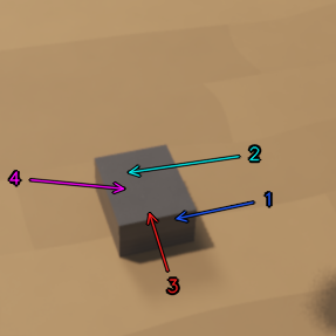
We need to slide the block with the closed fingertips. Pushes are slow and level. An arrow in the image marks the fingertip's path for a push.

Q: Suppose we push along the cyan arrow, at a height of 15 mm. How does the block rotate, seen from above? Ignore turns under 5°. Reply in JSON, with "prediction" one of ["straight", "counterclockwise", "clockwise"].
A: {"prediction": "counterclockwise"}
